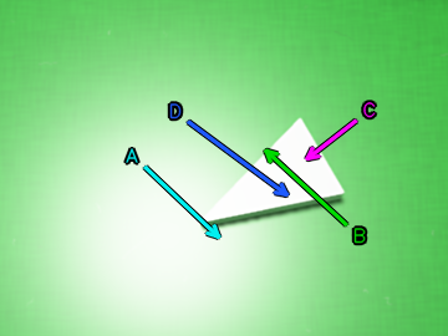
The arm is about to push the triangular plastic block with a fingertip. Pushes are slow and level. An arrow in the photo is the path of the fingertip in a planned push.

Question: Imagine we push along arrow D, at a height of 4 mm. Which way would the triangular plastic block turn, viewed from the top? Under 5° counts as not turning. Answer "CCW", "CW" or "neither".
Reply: CCW
